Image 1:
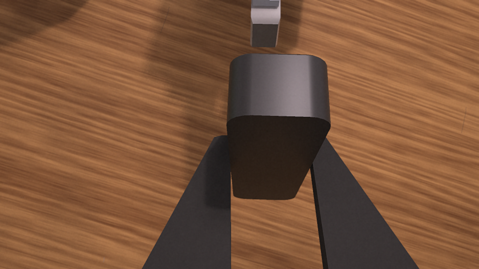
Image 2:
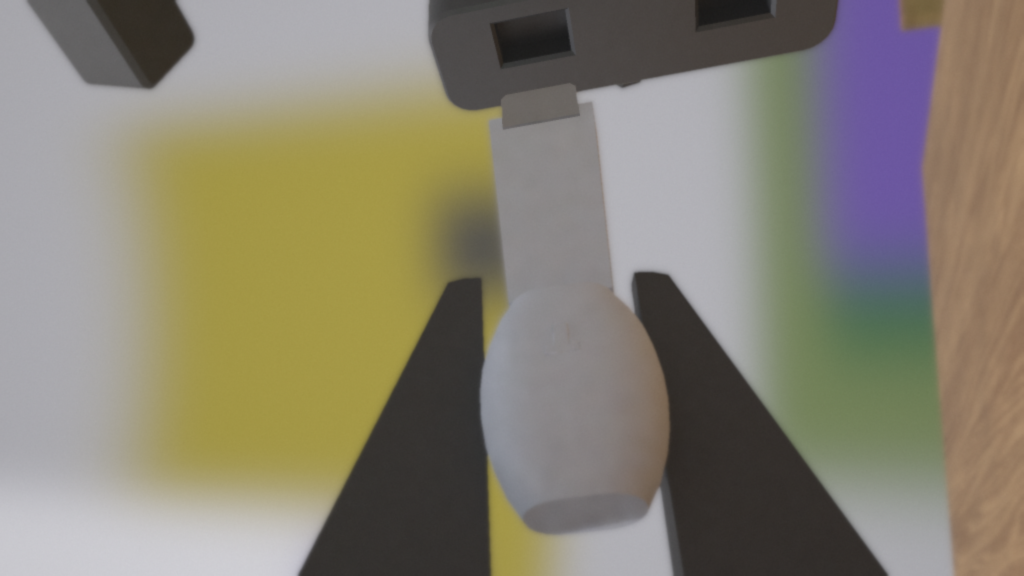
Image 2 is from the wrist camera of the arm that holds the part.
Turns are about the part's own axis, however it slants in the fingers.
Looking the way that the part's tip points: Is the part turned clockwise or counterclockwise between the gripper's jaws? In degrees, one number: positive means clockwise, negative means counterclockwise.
-10.8
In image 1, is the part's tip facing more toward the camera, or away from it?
toward
